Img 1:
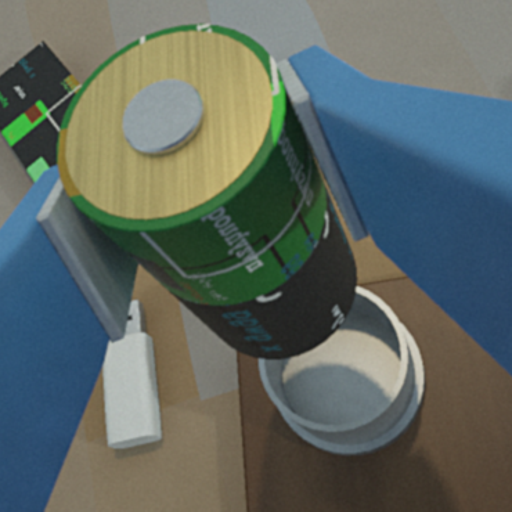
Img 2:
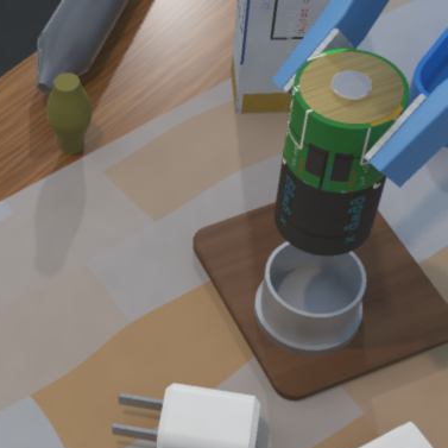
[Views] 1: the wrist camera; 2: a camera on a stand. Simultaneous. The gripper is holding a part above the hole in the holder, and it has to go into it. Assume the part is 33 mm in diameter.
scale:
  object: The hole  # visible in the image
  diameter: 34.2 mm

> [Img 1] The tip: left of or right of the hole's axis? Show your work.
Tip at (276, 280), hole at (330, 353)
Gap along the axis ≈ 40.4 mm
Pushed straight in, it lands at (317, 336)
Its miss has a component of 11.2 px left
Scale that way ≈ 3.97 px/mm
Offset = 11.2 / 3.97 = 2.8 mm
Answer: Left
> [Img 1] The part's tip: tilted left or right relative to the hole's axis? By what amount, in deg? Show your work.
Tip at (276, 280)
50 mm back along its center line: (192, 159)
If it were straight, that would be at (189, 161)
The difference has a component of 3.4 px right
At about 6.47 px/mm, that's 3.4 / 6.47 = 0.5 mm
Its top leans asin(0.5 / 50) = 1° that way, so its tip points left
Answer: Left, 1°
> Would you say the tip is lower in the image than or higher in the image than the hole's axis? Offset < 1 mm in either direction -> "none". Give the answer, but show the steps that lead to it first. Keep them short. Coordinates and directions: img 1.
Tip at (276, 280), hole at (330, 353)
Gap along the axis ≈ 40.4 mm
Pushed straight in, it lands at (317, 336)
Its miss has a component of 18.1 px up in the image
Scale that way ≈ 3.94 px/mm
Offset = 18.1 / 3.94 = 4.6 mm
Answer: Higher
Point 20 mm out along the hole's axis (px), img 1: (313, 329)
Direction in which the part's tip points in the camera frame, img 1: [0.33, 0.47, 0.82]
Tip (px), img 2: (323, 218)
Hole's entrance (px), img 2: (315, 275)
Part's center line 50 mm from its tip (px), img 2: (345, 113)
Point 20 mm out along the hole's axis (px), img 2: (323, 243)
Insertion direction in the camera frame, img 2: [0.07, 0.57, 0.82]
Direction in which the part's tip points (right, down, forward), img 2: [0.07, 0.57, 0.82]
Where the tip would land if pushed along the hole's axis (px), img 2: (307, 285)
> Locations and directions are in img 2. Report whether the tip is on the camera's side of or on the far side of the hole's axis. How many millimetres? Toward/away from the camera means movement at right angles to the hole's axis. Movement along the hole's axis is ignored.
Camera's side, 5.0 mm
